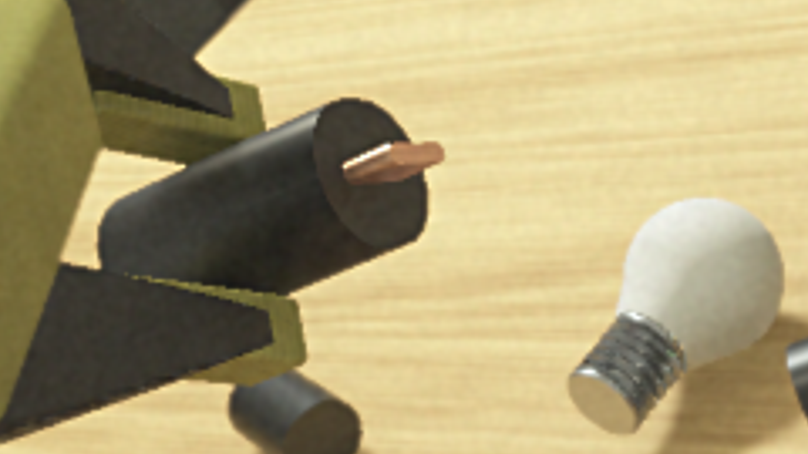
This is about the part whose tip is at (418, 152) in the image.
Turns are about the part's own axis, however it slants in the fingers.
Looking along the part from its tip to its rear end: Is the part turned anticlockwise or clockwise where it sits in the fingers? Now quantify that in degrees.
Anticlockwise, 11 degrees
